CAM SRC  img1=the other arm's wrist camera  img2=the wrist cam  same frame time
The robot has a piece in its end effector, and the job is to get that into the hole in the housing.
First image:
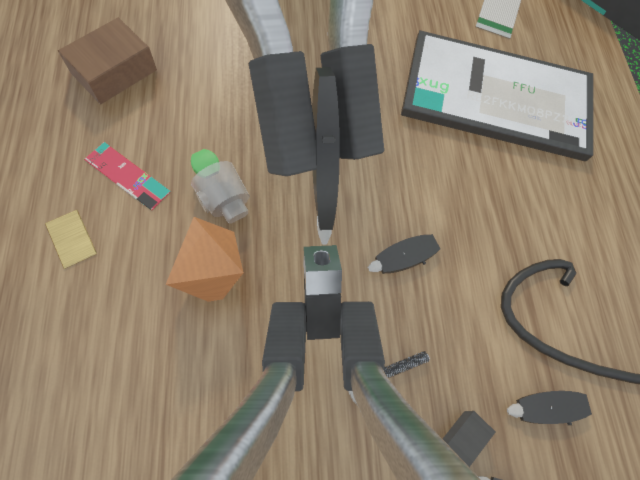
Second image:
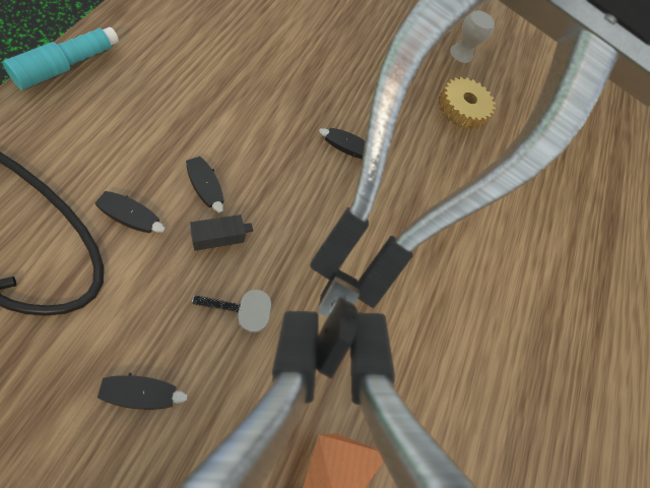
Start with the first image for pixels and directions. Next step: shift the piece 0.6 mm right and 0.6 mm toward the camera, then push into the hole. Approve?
Not yet. That move goes the wrong way. Shift the piece 0.6 mm left and 0.6 mm toward the camera. Then push it straight in.
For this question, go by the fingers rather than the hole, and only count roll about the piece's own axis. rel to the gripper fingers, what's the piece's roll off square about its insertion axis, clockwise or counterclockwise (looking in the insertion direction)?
clockwise
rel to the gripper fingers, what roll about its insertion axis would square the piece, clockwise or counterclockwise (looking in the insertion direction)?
counterclockwise
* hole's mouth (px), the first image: (321, 257)
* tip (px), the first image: (324, 241)
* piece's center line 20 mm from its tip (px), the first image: (324, 169)
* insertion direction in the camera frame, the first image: [0.00, 0.85, 0.52]
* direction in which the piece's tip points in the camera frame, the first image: [0.00, 0.86, 0.52]
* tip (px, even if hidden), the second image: (336, 307)
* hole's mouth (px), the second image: (338, 303)
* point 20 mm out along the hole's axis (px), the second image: (338, 322)
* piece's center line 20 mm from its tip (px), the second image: (335, 327)
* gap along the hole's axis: 4.5 mm
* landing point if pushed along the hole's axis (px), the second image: (336, 303)
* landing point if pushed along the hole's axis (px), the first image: (324, 256)
